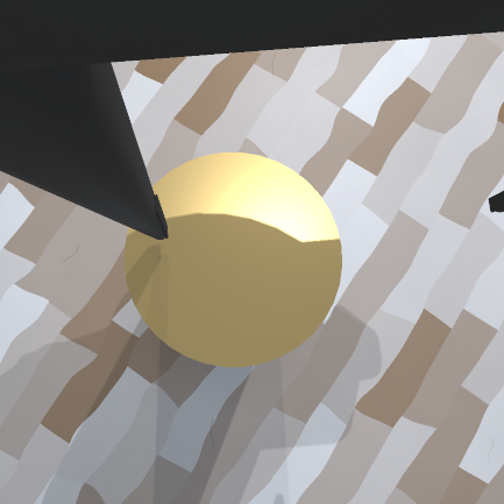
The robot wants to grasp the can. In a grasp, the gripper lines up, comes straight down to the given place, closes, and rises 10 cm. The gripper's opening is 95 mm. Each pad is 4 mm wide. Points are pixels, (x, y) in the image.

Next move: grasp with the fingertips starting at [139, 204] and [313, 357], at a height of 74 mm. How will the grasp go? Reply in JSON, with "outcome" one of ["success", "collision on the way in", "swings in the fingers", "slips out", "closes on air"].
{"outcome": "success"}
